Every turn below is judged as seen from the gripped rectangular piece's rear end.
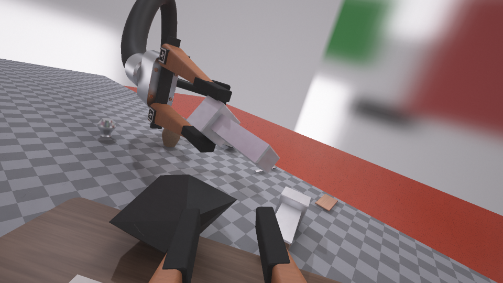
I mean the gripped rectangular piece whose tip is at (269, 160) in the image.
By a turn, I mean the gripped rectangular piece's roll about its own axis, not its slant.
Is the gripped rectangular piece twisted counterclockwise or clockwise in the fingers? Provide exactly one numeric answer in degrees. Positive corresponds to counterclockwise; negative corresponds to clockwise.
31

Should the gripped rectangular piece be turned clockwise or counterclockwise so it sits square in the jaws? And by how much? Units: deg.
31° clockwise
